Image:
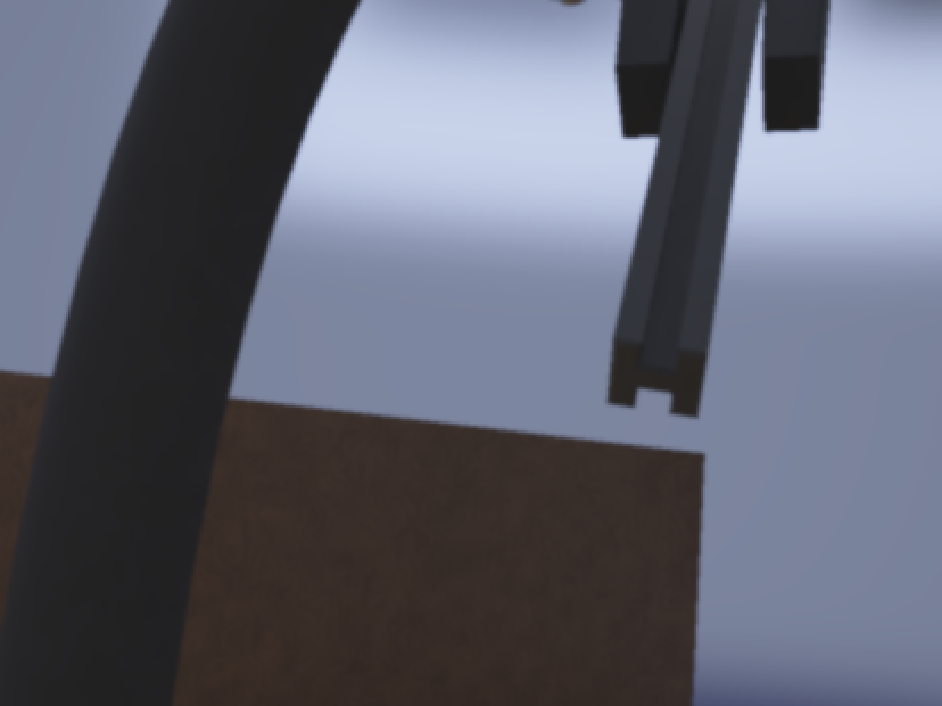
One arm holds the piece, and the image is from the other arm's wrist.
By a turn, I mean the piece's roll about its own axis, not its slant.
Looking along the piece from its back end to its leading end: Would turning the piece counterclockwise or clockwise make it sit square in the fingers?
Clockwise
